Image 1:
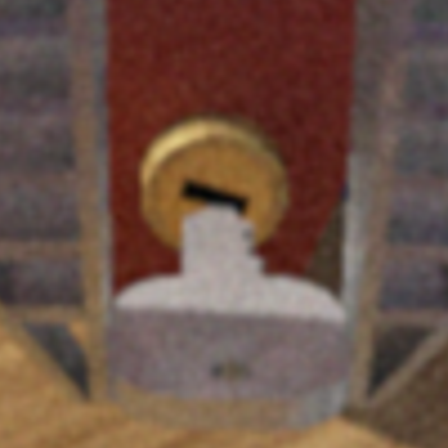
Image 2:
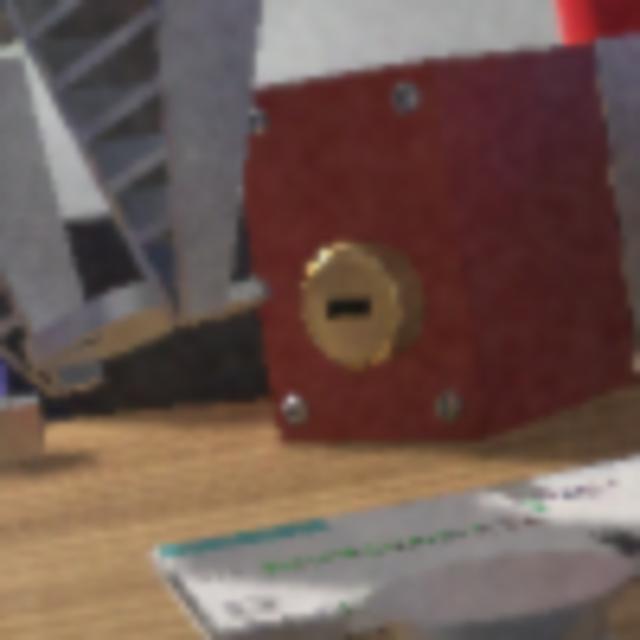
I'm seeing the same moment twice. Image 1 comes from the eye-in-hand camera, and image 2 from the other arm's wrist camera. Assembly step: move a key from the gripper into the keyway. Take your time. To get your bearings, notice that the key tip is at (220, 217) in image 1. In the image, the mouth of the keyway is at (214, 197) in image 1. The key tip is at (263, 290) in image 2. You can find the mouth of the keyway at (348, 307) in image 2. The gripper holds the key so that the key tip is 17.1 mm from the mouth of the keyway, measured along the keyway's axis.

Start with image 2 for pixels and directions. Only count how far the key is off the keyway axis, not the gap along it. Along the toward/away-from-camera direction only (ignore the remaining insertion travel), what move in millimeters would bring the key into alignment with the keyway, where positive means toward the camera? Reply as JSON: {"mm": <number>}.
{"mm": 0.9}

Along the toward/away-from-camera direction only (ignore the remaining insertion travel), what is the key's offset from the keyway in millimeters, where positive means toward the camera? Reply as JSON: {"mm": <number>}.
{"mm": -0.9}

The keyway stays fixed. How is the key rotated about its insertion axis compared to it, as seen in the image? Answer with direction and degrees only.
counterclockwise 19 degrees

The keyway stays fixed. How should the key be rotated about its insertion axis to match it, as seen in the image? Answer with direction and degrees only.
clockwise 19 degrees

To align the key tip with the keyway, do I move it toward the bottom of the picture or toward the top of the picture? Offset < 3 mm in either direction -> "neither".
down

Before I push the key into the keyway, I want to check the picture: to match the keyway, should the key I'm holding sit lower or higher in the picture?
lower
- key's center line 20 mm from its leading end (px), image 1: (225, 299)
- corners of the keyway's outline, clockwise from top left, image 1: (185, 177), (251, 198), (243, 217), (177, 196)
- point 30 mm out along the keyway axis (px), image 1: (220, 310)
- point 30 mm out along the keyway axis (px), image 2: (218, 339)
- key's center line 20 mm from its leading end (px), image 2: (171, 311)
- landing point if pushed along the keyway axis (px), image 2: (336, 274)
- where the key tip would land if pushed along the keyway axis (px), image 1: (217, 160)
